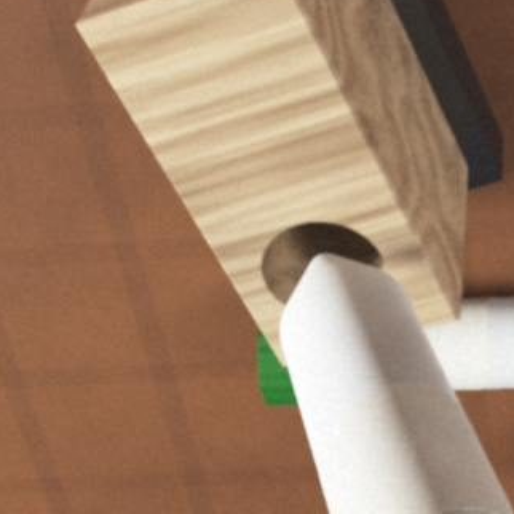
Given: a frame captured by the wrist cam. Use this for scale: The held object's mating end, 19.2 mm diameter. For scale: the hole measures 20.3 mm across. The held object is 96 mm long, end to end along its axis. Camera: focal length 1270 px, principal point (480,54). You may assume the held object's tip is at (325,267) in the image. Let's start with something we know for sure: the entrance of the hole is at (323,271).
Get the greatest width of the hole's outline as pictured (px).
125
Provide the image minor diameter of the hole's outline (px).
96
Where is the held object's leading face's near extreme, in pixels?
(326,253)
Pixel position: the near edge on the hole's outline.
(332,222)
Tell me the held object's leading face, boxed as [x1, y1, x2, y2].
[309, 253, 340, 280]
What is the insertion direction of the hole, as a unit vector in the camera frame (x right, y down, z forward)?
[0.02, -0.51, 0.86]
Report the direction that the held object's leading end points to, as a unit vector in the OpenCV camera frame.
[-0.29, -0.33, 0.90]
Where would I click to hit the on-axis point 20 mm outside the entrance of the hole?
(306,359)
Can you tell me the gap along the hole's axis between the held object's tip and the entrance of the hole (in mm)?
4.1
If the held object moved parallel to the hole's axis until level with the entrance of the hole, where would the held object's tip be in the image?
(328,250)
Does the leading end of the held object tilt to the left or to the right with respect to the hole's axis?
Left
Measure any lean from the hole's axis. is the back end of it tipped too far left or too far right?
right
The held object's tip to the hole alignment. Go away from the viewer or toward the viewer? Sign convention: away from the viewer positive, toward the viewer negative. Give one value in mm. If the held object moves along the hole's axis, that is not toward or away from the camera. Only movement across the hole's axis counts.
4.5
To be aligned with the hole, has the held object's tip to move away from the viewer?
Yes
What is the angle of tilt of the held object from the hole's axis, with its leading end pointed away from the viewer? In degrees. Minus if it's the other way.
14
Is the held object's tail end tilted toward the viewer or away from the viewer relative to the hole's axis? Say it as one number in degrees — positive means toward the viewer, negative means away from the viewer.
14
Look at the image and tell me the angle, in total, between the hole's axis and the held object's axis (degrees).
21
